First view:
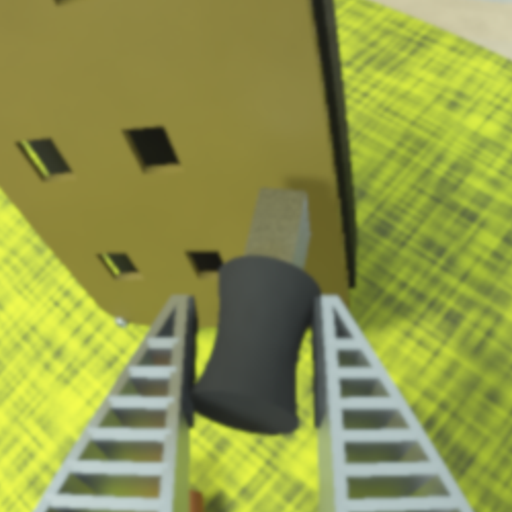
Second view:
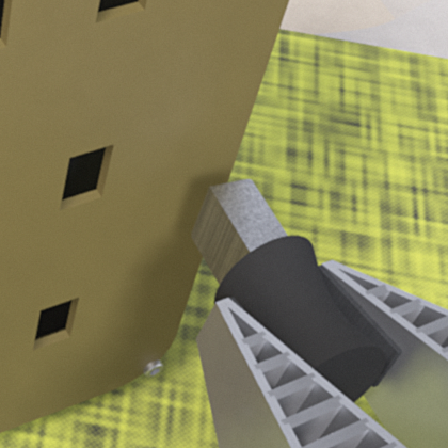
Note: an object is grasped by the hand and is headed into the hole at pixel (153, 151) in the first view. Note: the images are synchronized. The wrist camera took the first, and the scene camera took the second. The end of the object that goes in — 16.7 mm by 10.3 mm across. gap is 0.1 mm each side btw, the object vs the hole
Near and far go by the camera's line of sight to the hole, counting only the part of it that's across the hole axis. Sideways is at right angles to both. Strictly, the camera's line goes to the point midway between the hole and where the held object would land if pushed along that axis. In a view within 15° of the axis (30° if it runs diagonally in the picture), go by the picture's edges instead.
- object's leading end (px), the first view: (286, 209)
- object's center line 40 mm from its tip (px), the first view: (252, 370)
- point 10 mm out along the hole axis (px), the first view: (145, 184)
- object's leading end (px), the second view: (219, 206)
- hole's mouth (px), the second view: (86, 178)
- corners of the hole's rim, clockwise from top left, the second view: (69, 157), (114, 144), (101, 197), (59, 210)
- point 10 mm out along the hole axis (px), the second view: (109, 211)
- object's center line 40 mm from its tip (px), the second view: (307, 349)
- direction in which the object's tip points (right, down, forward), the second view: [-0.33, -0.72, 0.61]
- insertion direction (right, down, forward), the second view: [-0.42, -0.70, 0.58]
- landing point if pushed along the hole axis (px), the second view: (196, 176)
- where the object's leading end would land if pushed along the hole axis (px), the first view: (289, 176)
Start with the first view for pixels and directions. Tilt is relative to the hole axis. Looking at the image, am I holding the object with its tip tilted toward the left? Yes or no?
No
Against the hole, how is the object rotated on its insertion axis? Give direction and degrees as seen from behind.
Clockwise 3°
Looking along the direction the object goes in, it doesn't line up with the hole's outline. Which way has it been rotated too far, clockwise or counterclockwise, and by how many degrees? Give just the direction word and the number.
clockwise 3
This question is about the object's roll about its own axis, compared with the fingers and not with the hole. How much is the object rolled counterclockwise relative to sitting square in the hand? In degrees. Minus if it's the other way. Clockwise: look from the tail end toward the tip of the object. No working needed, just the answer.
+8
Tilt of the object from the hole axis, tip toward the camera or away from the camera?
toward
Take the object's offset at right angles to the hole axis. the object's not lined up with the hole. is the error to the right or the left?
to the right
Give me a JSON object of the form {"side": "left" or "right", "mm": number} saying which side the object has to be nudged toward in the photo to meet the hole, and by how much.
{"side": "left", "mm": 32.8}
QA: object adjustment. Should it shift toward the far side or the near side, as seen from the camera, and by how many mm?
Near side, 1.5 mm
